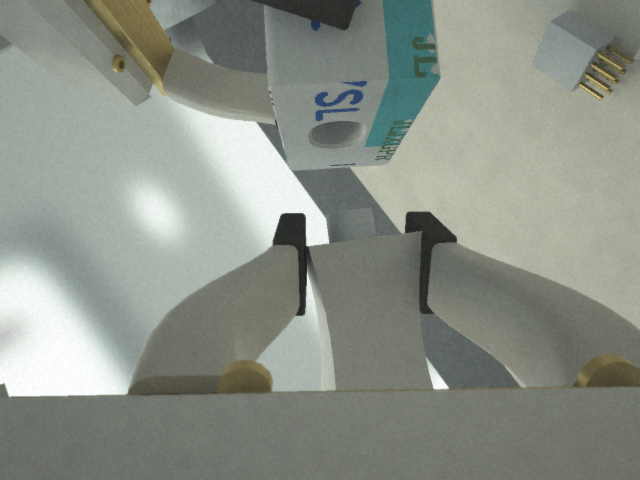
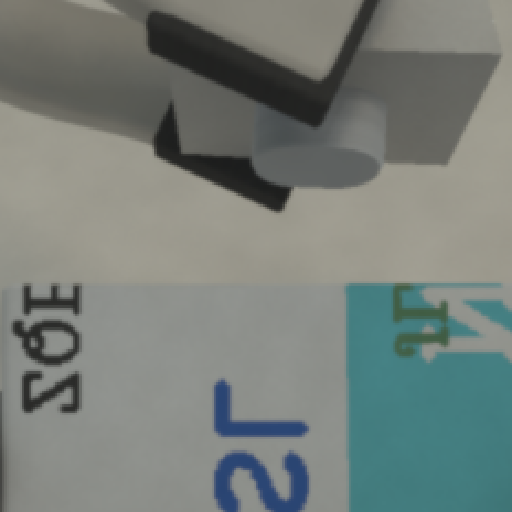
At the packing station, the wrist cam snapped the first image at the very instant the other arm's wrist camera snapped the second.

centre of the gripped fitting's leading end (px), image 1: [347, 212]
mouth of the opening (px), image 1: [337, 136]
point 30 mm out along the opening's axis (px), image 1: [345, 256]
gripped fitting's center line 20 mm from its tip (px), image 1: [358, 287]
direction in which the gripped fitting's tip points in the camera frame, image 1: [-0.13, -0.99, 0.01]
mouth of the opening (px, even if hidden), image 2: [254, 312]
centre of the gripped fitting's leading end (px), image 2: [316, 168]
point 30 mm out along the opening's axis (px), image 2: [252, 63]
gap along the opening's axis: 18 mm
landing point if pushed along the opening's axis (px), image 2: [318, 315]
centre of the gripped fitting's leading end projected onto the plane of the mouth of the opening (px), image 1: [343, 146]
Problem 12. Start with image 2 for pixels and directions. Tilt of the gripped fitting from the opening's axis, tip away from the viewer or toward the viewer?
toward
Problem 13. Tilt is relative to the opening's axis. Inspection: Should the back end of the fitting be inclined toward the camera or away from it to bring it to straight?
The back end should be inclined 5° toward the camera.
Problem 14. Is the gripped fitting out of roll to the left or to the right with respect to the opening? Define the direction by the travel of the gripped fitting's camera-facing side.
left
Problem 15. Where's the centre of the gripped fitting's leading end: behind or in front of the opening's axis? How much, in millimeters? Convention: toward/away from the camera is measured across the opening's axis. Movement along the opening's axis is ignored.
3 mm behind
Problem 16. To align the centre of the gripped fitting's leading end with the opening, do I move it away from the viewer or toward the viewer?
toward
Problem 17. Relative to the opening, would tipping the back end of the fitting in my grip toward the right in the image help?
No
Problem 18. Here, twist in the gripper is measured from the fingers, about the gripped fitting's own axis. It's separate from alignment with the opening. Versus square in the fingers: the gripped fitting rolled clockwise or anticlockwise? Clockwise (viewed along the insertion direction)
clockwise
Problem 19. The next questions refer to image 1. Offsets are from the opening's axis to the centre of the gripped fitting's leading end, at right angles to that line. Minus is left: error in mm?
1 mm
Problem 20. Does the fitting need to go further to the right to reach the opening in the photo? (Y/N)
N
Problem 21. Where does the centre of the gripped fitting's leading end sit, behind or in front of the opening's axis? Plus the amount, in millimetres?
8 mm behind
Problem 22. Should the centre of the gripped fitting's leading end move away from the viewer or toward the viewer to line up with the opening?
toward
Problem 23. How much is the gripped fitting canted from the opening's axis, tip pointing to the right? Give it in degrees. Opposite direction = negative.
-4
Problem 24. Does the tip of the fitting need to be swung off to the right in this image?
Yes.
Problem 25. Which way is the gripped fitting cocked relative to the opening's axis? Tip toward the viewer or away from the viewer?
toward
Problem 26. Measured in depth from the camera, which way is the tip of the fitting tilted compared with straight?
Toward the camera
